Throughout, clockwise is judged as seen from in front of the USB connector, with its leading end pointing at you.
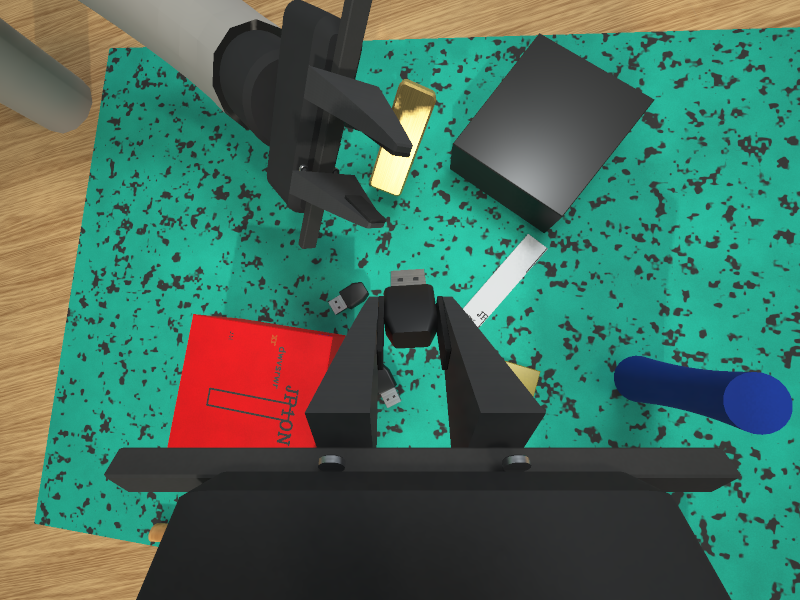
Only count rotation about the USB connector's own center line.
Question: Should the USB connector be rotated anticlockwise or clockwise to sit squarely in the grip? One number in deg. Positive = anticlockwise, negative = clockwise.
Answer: 5
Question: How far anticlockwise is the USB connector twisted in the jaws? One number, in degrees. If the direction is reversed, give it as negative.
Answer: -5
